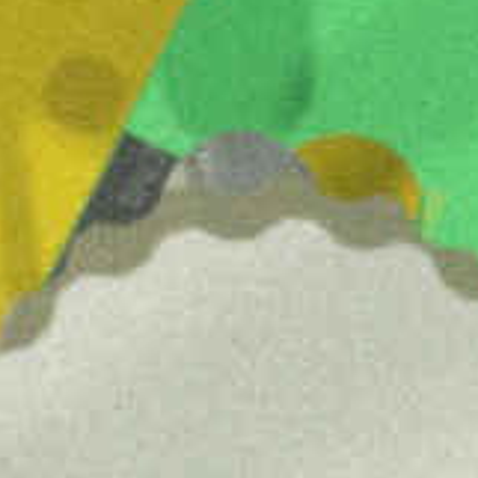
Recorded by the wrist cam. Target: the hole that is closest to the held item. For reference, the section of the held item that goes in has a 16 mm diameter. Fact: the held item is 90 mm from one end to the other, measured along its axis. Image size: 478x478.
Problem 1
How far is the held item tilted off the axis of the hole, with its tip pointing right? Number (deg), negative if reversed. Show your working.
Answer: Tip at (240, 206)
50 mm back along its center line: (254, 347)
If it were straight, that would be at (234, 413)
The difference has a component of 23.1 px right
At about 13.09 px/mm, that's 23.1 / 13.09 = 1.8 mm
Its back end leans asin(1.8 / 50) = 2° that way, so its tip points left
So: -2
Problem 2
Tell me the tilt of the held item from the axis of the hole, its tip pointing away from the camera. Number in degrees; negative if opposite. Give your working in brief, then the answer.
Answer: If it were straight, the held item would be seen about 19° from end-on
It's seen about 13° from end-on
Its back end leans 19 - 13 = 6° toward the camera, so its tip points away from the camera
So: +6
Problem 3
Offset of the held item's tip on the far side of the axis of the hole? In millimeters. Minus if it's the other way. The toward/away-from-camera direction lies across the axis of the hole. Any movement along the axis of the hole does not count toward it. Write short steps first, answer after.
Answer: Tip at (240, 206), hole at (342, 211)
Gap along the axis ≈ 10.5 mm
Pushed straight in, it lands at (241, 173)
Its miss has a component of 42.3 px toward the camera
Scale that way ≈ 9.06 px/mm
Offset = 42.3 / 9.06 = 4.7 mm
So: -4.7
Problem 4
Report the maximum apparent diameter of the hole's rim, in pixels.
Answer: 162 px
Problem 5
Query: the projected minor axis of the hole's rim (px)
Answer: 153 px
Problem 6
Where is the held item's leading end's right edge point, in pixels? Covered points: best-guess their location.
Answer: (312, 202)
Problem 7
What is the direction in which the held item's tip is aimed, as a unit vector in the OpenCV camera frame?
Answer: [-0.06, -0.20, 0.98]
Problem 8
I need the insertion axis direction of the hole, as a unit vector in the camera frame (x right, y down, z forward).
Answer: [-0.03, -0.30, 0.95]
